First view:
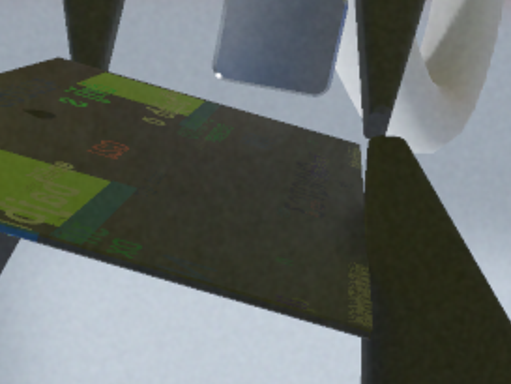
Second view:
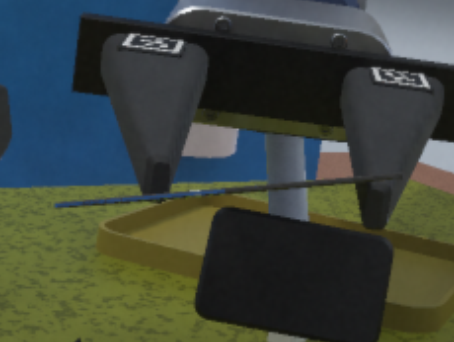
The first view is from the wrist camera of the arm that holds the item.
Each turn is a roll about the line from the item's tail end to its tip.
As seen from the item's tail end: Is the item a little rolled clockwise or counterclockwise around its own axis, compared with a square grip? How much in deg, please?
12 degrees clockwise
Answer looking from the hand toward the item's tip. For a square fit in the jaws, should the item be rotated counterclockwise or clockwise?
Counterclockwise
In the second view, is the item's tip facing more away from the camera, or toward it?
Toward
